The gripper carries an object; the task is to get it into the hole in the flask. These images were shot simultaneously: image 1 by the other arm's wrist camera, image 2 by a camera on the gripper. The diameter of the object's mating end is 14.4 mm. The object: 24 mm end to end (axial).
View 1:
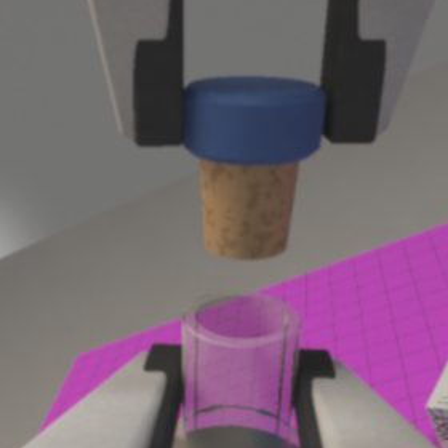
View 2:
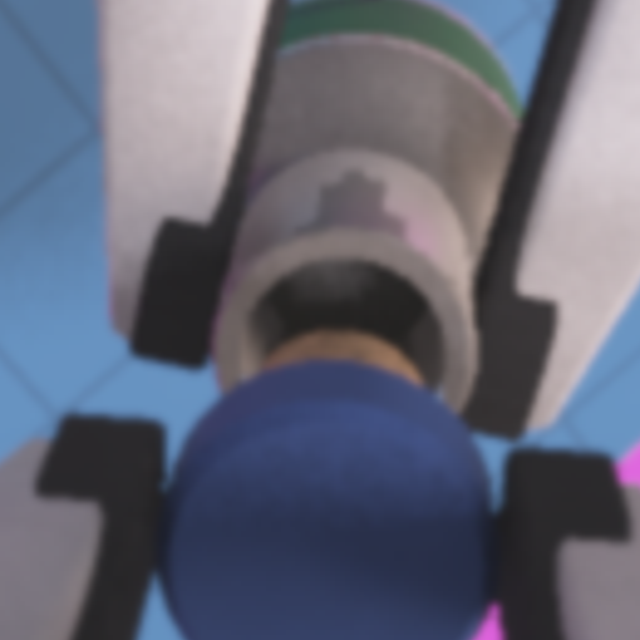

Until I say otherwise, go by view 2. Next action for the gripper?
It's lined up and straight, so guide it straight in.
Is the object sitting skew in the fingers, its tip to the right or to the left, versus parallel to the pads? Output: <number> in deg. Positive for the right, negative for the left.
0
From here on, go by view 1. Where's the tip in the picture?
(245, 244)
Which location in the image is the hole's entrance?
(241, 315)
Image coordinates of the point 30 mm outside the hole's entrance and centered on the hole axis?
(250, 131)
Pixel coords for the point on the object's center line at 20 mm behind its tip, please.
(251, 112)
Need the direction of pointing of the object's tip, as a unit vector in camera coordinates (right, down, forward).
[0.00, 0.88, 0.47]
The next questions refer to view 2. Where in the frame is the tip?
(336, 419)
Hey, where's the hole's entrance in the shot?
(342, 355)
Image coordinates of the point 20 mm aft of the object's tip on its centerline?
(327, 542)
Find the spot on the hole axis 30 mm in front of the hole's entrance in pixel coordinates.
(329, 522)
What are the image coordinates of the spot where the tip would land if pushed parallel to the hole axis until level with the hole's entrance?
(341, 357)
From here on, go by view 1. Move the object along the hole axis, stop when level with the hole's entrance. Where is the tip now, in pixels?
(242, 315)
